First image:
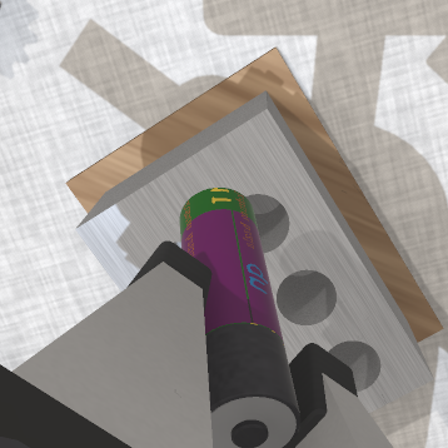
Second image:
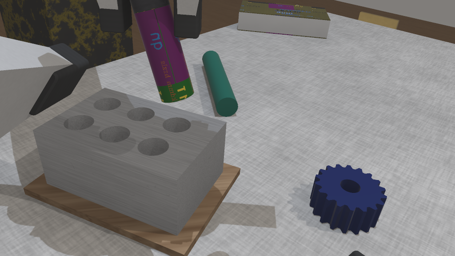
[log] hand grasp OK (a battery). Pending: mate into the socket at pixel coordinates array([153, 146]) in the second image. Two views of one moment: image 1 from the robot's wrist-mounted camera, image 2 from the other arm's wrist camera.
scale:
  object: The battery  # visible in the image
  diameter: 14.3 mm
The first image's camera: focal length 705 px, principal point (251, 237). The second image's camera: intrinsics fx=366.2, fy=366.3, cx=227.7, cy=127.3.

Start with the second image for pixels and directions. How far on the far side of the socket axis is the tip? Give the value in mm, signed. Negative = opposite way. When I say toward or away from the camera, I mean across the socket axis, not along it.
-6.1
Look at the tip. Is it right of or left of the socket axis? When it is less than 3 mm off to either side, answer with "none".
right
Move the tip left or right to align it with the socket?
left
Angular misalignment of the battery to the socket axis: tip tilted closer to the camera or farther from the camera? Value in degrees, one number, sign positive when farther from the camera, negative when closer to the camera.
-13
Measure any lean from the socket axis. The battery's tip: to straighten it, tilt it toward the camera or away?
Away, by 13°.
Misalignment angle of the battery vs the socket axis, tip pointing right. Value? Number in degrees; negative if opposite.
15
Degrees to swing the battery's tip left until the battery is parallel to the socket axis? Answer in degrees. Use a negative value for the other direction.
15
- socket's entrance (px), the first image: (258, 224)
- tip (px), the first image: (217, 218)
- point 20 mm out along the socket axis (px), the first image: (258, 253)
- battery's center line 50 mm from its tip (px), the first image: (249, 430)
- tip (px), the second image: (178, 97)
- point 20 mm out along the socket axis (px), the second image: (151, 109)
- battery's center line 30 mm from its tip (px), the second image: (157, 25)
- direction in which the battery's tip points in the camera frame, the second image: [0.23, 0.90, 0.37]
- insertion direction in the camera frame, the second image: [-0.07, 0.84, 0.54]
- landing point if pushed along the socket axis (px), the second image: (178, 153)
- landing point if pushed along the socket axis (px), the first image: (224, 180)
